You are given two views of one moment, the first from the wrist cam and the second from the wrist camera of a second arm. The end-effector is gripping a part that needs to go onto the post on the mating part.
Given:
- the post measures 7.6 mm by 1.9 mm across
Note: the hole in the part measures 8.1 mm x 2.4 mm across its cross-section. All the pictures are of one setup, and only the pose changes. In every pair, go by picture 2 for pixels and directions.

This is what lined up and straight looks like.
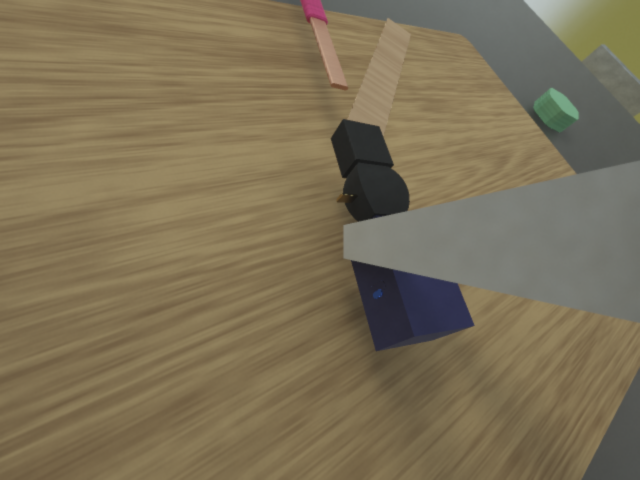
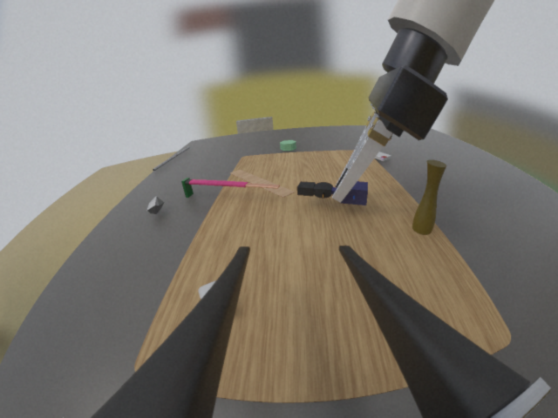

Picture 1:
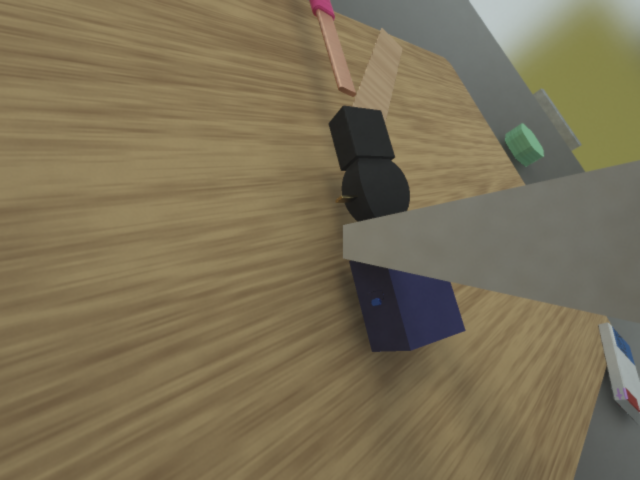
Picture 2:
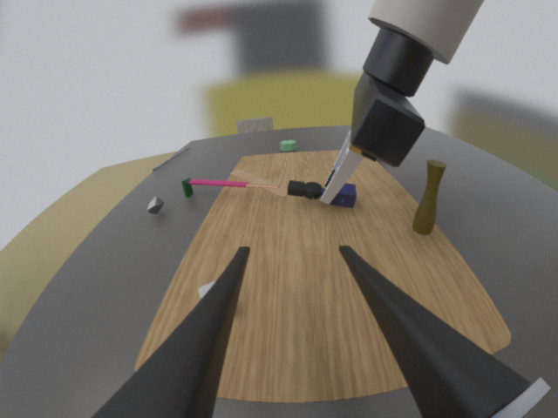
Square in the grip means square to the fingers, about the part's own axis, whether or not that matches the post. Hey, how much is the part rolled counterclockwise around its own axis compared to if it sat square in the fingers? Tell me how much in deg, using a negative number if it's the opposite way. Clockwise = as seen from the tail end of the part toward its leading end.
0

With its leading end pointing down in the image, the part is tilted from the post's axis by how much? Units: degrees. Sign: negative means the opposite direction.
-3

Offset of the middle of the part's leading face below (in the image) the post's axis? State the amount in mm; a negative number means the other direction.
0
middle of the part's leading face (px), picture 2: [288, 187]
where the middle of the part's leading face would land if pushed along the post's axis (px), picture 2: [278, 186]
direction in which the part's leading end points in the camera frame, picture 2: [-0.98, -0.13, 0.14]

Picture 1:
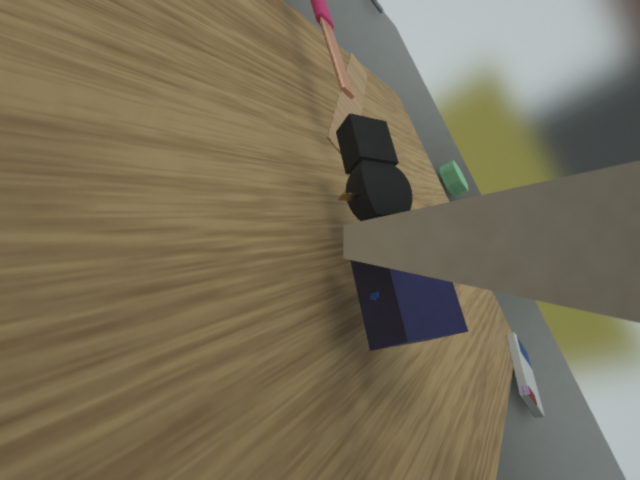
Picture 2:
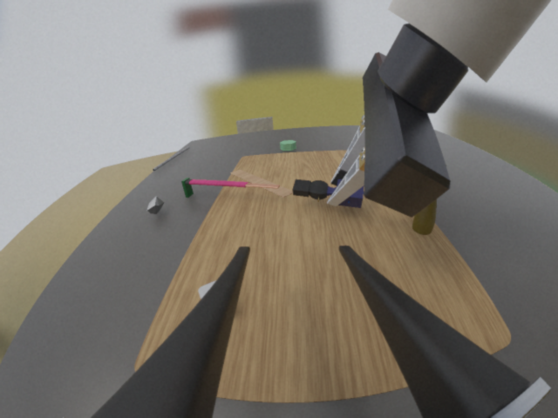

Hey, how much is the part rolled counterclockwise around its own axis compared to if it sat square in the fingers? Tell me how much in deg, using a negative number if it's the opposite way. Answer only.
0

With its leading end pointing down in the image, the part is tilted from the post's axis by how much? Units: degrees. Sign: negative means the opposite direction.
-2

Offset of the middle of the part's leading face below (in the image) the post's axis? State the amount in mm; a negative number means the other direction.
-1
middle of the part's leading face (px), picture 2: [294, 187]
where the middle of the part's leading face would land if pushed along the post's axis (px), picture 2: [278, 186]
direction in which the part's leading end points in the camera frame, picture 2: [-0.95, -0.13, 0.28]

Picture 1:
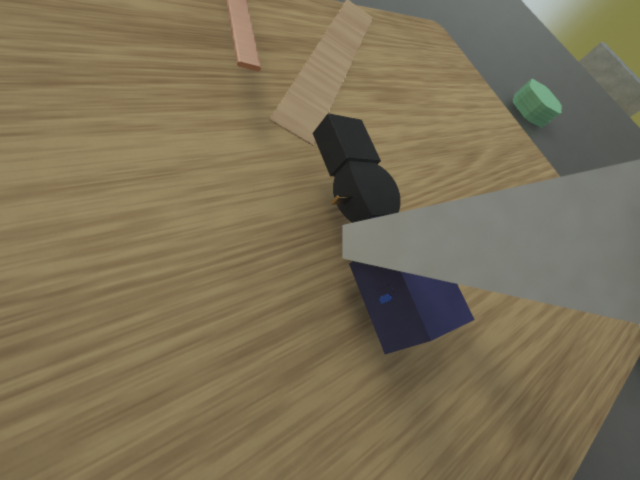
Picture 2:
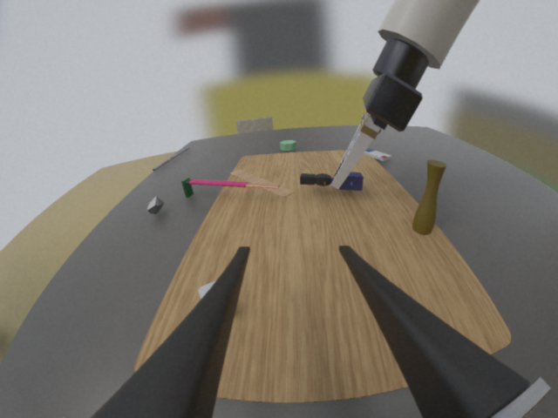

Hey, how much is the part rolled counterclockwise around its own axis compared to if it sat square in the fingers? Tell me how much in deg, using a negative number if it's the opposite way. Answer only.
-7

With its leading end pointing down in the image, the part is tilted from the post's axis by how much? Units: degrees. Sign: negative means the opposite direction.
2

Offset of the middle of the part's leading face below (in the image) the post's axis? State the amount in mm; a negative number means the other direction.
-11
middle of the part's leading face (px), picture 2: [300, 178]
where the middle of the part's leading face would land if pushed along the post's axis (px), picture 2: [286, 178]
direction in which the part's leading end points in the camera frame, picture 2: [-0.99, -0.04, 0.16]

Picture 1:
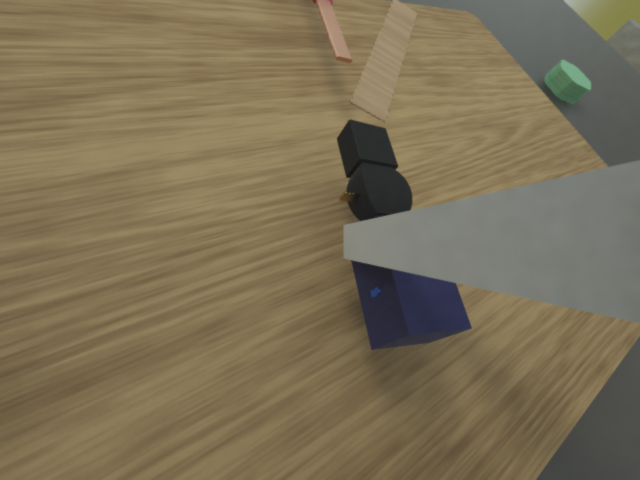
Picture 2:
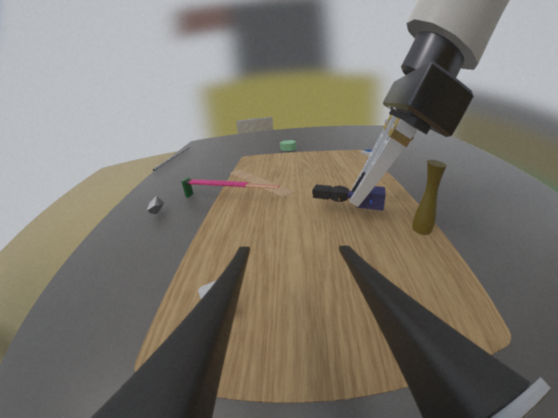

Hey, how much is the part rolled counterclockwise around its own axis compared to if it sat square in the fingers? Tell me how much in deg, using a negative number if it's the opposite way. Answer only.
0

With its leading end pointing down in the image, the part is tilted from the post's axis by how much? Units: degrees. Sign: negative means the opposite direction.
-1

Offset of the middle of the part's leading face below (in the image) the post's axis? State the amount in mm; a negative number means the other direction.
2
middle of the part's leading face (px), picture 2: [314, 191]
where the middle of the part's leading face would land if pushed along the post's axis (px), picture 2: [277, 188]
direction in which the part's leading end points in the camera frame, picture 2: [-0.93, -0.12, 0.36]

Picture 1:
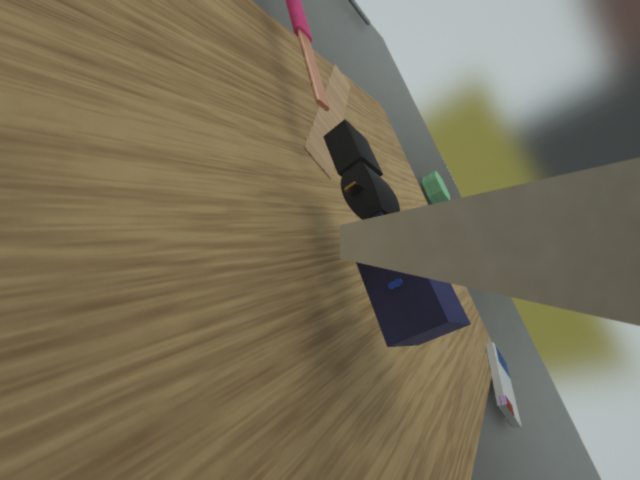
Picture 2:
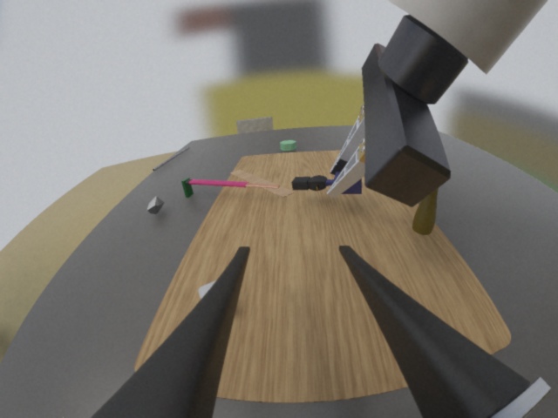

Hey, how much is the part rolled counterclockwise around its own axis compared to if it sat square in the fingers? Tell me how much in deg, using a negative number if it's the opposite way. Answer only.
-28

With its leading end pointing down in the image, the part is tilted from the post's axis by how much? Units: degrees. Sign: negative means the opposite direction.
5

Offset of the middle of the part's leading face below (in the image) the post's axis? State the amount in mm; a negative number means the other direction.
-5
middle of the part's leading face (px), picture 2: [293, 183]
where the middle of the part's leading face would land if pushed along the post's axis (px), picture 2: [279, 182]
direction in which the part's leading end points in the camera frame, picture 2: [-0.93, -0.01, 0.37]
